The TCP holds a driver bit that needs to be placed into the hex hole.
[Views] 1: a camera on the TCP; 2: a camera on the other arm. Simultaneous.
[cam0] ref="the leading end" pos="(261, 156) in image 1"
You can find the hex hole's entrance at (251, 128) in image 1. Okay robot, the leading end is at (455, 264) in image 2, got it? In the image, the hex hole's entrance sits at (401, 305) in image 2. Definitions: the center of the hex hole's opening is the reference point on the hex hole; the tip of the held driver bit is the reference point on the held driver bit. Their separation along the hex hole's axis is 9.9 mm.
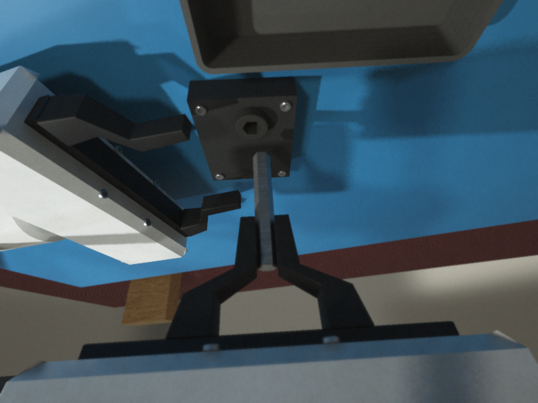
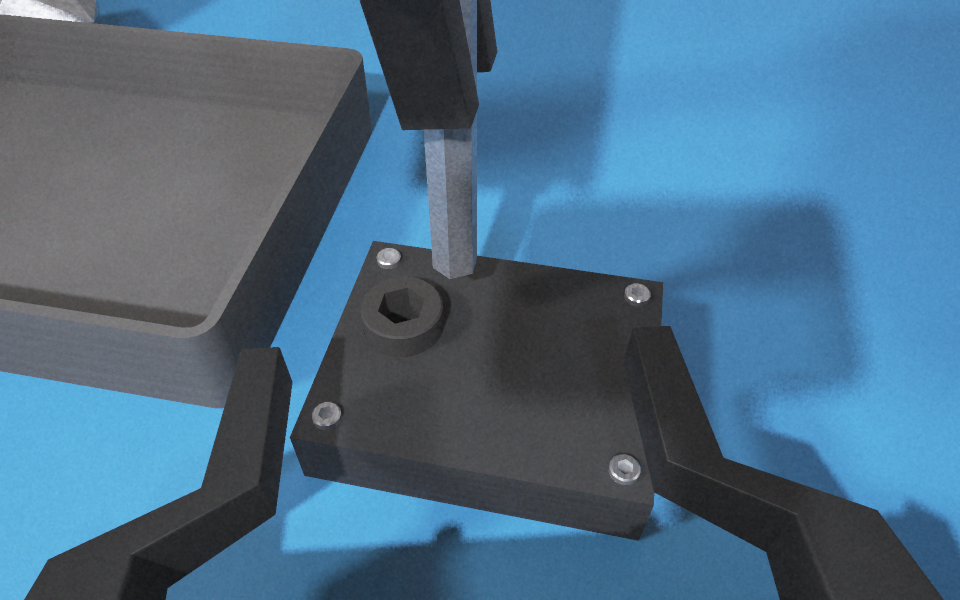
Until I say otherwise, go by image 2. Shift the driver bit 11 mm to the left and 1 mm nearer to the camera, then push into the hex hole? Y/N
Yes. It's already straight, so go ahead.
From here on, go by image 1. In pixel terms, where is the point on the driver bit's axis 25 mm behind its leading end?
(263, 196)
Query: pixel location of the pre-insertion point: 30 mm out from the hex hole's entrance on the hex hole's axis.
(253, 175)
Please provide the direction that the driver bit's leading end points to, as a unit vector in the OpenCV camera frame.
[-0.06, -0.86, 0.51]
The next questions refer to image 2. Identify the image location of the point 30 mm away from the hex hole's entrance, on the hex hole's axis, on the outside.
(387, 191)
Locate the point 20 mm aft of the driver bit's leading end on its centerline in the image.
(452, 184)
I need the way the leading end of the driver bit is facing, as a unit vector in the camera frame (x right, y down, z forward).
[0.01, 0.66, 0.75]
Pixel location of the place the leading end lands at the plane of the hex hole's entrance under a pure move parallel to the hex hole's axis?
(456, 298)
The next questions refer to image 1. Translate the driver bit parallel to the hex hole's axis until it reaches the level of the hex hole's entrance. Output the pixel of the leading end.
(260, 142)
